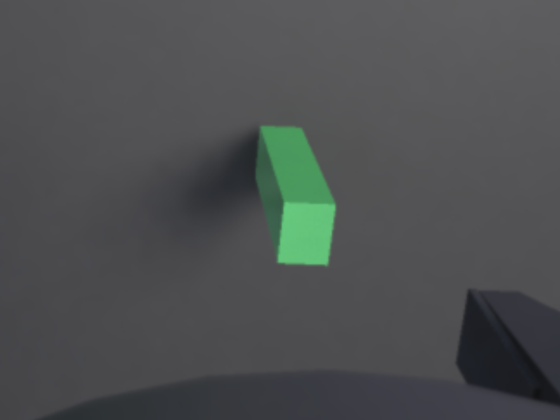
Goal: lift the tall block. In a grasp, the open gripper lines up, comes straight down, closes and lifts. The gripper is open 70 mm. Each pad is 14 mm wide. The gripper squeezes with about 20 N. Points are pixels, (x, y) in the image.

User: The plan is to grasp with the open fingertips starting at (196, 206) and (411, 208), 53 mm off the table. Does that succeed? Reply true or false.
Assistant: true
